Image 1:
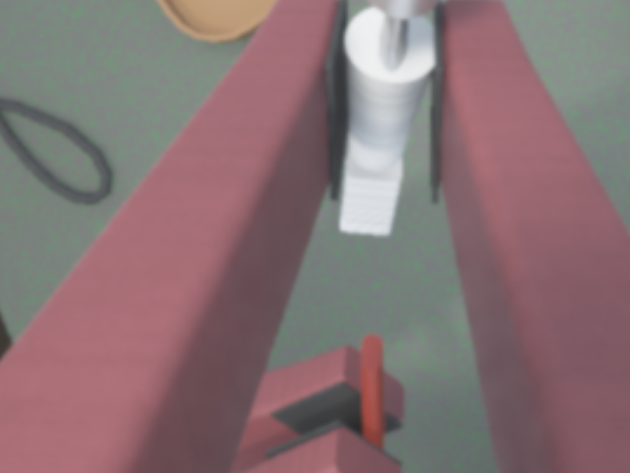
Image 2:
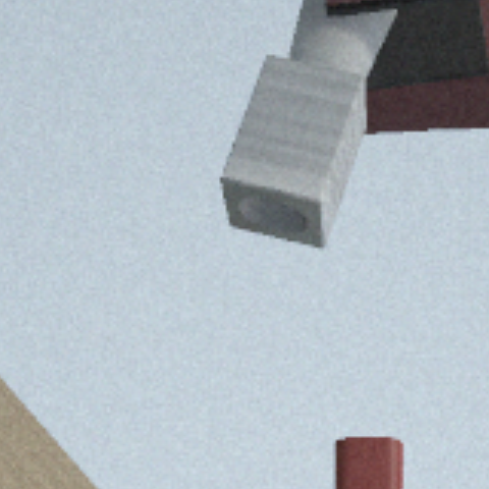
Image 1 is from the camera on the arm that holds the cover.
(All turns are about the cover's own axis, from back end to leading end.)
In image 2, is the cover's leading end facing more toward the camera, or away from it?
Toward
